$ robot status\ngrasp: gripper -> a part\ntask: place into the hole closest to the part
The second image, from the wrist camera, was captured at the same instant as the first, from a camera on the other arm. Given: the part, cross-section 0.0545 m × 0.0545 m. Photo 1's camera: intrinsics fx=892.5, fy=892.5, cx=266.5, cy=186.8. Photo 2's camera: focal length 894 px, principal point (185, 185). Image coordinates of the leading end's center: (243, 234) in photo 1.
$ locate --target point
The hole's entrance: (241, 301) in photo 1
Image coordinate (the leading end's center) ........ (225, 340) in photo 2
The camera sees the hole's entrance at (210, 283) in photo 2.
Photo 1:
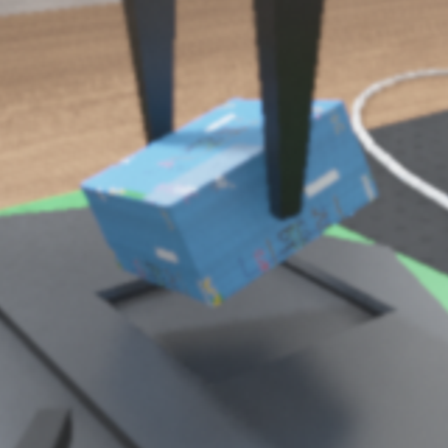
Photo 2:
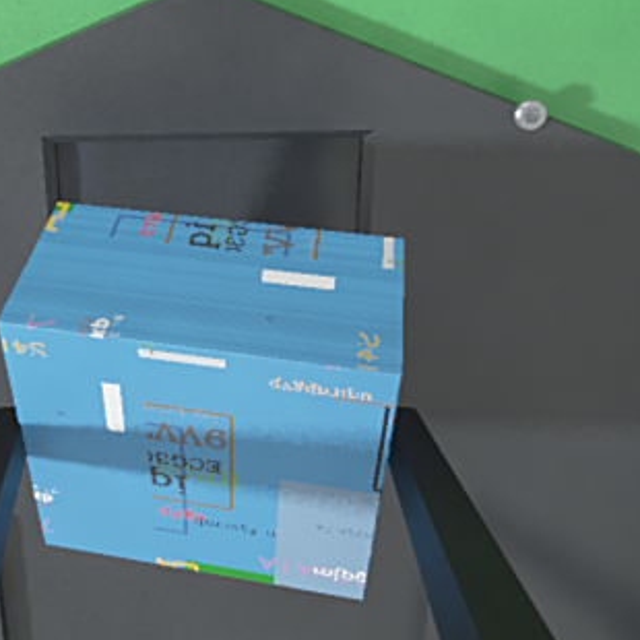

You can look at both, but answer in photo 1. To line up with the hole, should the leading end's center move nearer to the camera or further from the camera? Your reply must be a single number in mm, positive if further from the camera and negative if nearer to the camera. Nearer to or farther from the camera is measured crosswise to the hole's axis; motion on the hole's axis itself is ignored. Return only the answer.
2
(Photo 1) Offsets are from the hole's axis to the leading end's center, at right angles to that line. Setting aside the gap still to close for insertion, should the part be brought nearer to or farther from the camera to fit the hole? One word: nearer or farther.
farther
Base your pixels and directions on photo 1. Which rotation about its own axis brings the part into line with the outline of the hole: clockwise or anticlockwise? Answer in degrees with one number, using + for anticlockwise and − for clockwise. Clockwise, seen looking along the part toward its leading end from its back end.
1
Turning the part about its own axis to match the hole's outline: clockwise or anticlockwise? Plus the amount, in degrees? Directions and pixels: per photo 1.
1° anticlockwise
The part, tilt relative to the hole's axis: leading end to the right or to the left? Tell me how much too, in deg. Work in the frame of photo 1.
20° right
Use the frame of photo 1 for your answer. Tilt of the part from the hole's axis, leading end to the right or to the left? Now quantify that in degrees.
20° right
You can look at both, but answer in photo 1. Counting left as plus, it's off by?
-1 mm
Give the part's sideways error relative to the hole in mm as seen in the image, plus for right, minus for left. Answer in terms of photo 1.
+1 mm
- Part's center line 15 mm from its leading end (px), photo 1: (223, 186)
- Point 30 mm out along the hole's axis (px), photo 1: (239, 202)
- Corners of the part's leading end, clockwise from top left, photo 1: (119, 269), (265, 179), (378, 196), (214, 307)
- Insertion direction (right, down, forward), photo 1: [0.01, 0.94, 0.35]
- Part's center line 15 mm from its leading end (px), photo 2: (210, 408)
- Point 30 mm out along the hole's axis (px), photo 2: (214, 365)
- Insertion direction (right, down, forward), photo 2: [0.00, -0.35, 0.94]
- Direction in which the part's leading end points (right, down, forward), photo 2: [0.20, -0.59, 0.78]
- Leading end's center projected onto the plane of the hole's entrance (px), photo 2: (221, 284)
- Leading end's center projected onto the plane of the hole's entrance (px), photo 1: (245, 304)
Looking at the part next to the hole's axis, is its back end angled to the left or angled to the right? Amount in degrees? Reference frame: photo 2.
13° left
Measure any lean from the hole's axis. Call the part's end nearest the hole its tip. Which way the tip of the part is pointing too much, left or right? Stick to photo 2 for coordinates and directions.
It points too much to the right.
